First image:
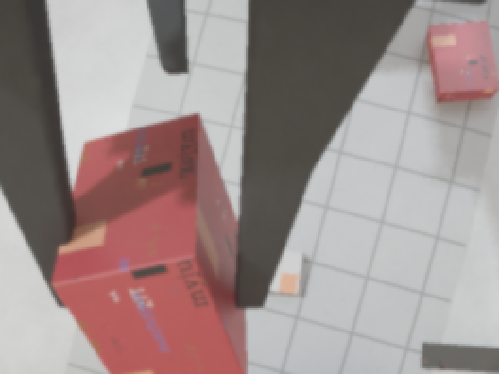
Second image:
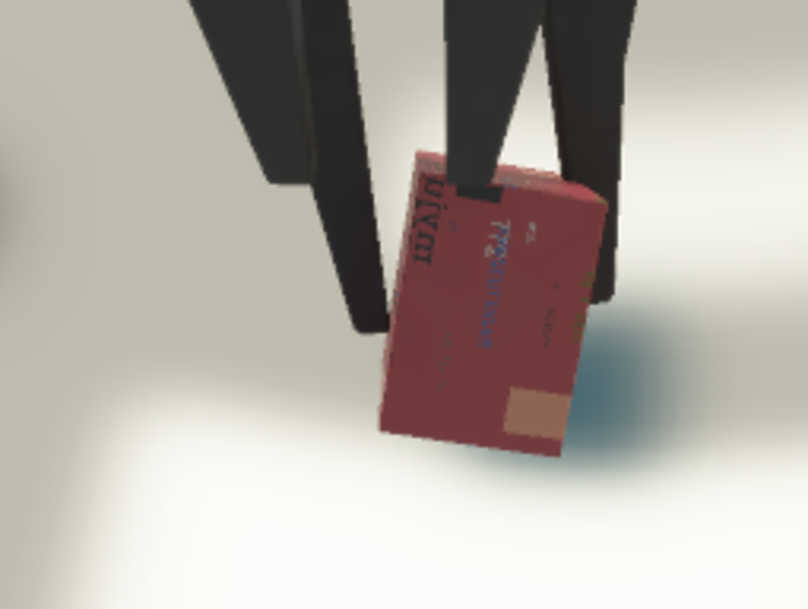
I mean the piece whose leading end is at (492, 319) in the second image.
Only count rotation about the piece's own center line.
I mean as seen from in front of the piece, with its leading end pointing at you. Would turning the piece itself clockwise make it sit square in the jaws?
No
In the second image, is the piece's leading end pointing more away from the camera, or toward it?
Toward
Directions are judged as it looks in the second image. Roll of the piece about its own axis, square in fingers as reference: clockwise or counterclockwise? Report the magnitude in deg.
Clockwise, 16.5 deg
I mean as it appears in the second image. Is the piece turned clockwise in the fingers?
Yes
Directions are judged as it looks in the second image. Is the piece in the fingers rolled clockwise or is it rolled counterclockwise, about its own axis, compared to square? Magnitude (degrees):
Clockwise, 16.5 deg
